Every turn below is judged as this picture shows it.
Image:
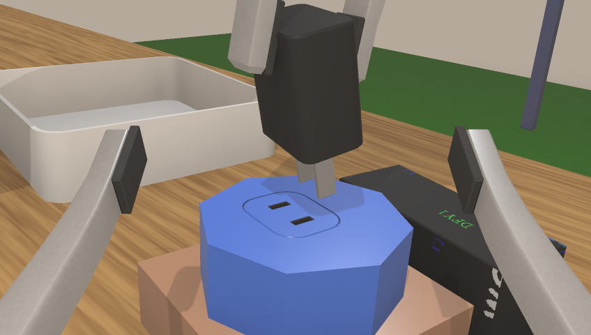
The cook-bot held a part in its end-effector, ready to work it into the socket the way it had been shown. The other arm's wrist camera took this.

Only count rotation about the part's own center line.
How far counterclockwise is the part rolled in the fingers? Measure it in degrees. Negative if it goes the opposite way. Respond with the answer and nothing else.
-9
